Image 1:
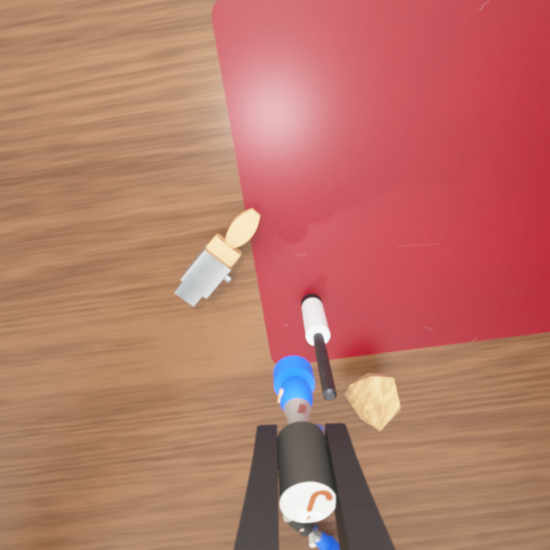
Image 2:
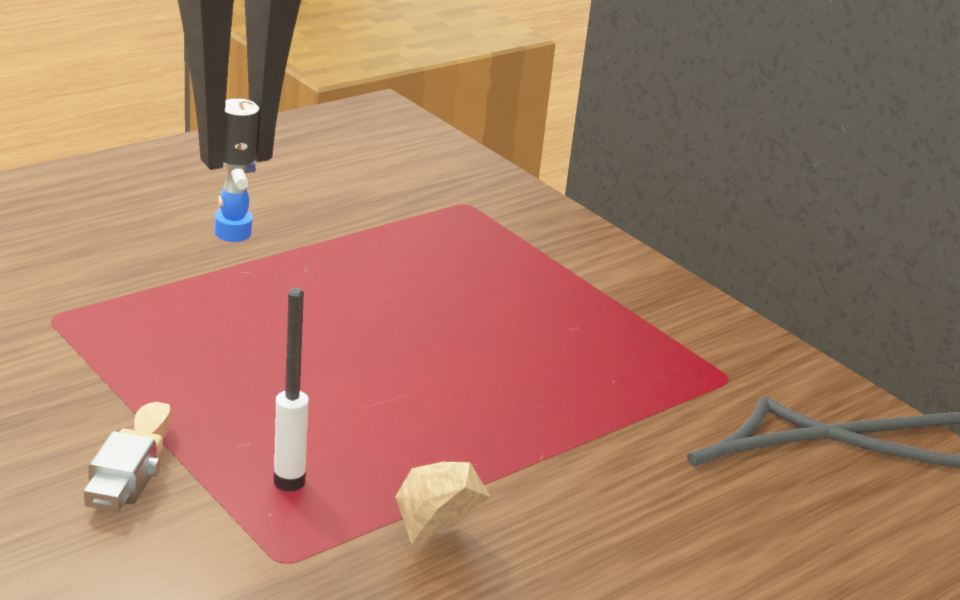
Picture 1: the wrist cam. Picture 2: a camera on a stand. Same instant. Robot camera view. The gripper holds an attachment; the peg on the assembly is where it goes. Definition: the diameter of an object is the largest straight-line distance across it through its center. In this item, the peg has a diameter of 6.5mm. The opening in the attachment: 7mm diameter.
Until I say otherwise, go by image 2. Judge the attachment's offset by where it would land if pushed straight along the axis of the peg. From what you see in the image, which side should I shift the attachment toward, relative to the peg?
The right

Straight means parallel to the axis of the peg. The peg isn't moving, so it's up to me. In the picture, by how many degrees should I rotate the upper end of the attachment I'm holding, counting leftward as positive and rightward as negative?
2°

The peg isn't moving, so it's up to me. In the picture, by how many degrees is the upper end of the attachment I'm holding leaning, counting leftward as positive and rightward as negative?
-2°

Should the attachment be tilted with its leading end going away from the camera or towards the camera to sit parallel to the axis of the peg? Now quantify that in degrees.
1° towards

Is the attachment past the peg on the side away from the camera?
Yes

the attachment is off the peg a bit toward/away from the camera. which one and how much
away, 16 mm
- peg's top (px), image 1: (330, 396)
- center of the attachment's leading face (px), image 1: (292, 371)
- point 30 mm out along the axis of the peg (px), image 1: (340, 445)
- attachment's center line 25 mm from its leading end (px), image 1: (298, 416)
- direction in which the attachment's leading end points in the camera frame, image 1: [-0.03, -0.39, 0.92]
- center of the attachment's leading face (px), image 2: (232, 233)
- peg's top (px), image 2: (296, 290)
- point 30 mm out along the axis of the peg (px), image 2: (298, 226)
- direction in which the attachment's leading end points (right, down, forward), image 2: [-0.13, 0.85, 0.51]
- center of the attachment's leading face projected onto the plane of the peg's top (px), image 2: (232, 269)
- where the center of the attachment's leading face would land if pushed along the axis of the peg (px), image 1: (291, 348)
